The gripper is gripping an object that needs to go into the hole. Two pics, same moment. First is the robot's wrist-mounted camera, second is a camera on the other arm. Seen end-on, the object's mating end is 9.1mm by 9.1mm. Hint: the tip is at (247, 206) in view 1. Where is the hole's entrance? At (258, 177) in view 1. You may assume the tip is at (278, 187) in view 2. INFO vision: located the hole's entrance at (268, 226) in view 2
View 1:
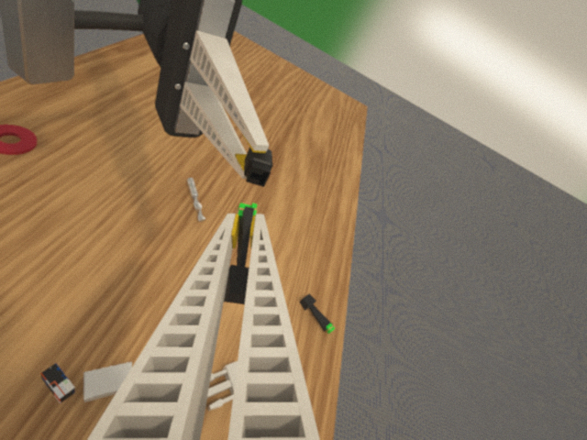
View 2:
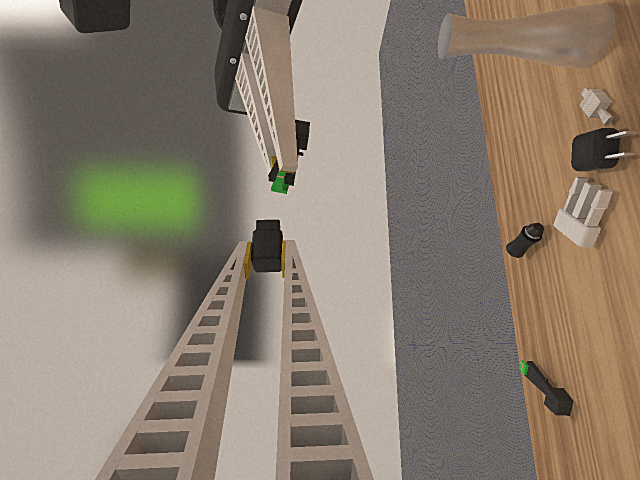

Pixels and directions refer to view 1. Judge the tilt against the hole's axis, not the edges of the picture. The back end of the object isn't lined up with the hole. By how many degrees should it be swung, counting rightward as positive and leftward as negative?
+4°
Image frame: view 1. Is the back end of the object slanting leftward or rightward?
It slants leftward.
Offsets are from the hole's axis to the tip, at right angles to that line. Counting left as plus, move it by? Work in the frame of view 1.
-6.3 mm
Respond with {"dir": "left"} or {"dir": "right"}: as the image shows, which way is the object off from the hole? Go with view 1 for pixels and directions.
{"dir": "left"}
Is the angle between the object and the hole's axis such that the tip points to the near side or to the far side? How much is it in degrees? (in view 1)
Near side, 13°
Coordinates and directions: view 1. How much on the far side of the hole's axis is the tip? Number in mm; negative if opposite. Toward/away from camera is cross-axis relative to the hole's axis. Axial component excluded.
3.4
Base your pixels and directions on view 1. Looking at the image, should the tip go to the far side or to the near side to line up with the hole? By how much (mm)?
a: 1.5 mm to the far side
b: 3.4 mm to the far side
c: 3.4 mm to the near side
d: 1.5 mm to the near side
c
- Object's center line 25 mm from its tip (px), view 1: (243, 245)
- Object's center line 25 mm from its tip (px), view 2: (289, 157)
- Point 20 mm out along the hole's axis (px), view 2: (269, 197)
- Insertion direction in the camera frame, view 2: [0.04, 0.82, -0.57]
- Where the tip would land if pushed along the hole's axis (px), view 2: (278, 220)
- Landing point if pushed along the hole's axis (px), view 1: (247, 181)
